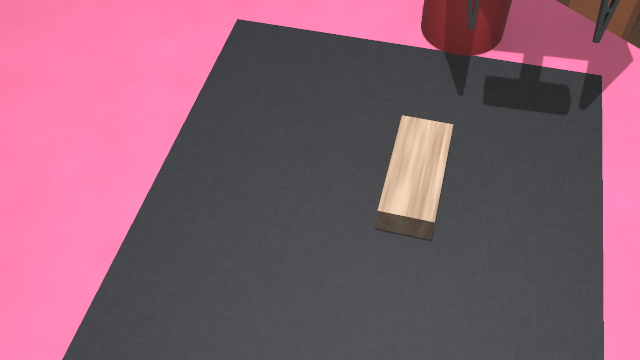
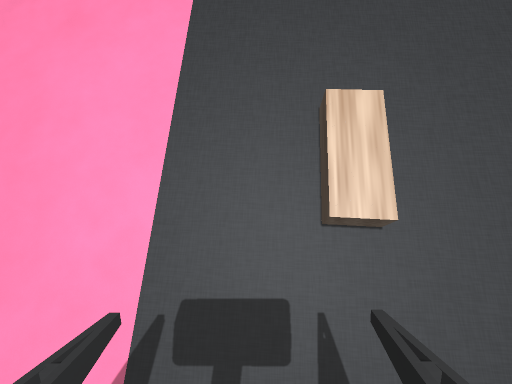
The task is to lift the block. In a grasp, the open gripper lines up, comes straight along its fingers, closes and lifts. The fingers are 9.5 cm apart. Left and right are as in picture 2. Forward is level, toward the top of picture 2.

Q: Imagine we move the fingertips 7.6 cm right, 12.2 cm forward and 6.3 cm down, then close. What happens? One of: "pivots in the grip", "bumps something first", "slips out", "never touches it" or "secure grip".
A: secure grip

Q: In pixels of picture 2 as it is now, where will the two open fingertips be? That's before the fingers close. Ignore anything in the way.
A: (290, 128) and (417, 124)

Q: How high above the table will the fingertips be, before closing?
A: 2.3 cm

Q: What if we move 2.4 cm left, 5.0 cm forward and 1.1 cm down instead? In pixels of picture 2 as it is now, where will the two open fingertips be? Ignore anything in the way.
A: (102, 201) and (296, 196)

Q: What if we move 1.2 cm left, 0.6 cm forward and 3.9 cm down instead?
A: (139, 293) and (316, 291)

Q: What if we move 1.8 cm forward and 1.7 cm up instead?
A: (102, 267) and (383, 262)

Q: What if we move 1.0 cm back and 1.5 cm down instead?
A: (135, 338) and (360, 336)

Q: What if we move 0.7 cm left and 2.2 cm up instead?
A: (58, 329) and (377, 326)

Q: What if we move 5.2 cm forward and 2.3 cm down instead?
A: (160, 204) and (339, 199)
